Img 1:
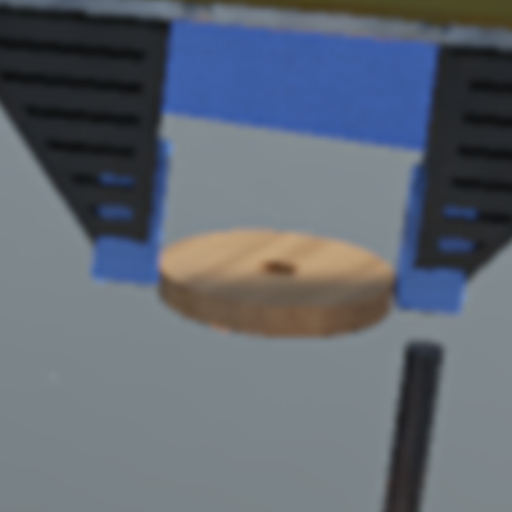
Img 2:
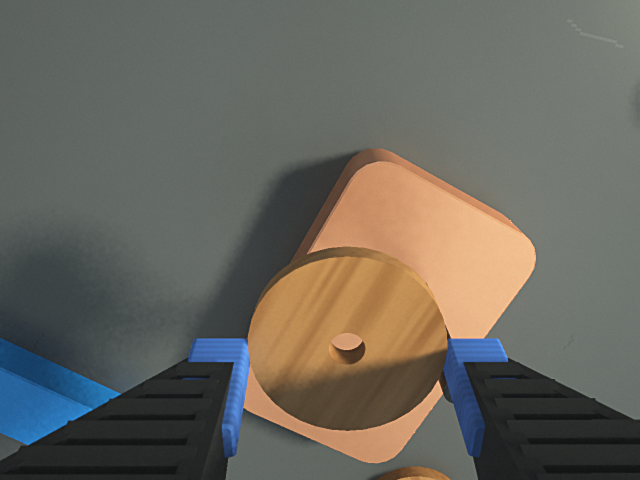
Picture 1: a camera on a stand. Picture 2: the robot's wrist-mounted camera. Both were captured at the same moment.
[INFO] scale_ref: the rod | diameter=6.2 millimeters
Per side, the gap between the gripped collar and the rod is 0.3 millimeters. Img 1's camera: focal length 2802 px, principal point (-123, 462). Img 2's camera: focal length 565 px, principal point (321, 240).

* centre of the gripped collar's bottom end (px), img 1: (273, 299)
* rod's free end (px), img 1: (425, 347)
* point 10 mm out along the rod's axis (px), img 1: (434, 285)
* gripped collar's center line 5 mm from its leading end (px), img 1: (276, 269)
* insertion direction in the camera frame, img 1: [-0.06, 0.92, 0.39]
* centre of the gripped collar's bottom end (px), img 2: (346, 334)
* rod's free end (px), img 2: (458, 391)
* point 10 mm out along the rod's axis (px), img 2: (470, 423)
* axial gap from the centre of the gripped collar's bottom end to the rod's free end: 0.7 mm
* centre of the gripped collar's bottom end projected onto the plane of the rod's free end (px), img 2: (346, 333)
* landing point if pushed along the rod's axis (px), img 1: (273, 303)
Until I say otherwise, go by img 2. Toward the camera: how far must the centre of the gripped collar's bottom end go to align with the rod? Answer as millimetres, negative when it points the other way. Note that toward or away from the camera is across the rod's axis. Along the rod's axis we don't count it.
-19.5
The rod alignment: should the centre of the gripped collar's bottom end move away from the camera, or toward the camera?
away
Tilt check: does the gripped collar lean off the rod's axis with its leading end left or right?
right
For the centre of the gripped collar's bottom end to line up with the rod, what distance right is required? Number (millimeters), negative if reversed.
18.7
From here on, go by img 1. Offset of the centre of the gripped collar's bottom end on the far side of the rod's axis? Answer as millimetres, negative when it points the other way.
11.7
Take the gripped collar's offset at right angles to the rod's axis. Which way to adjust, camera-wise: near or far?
Near.
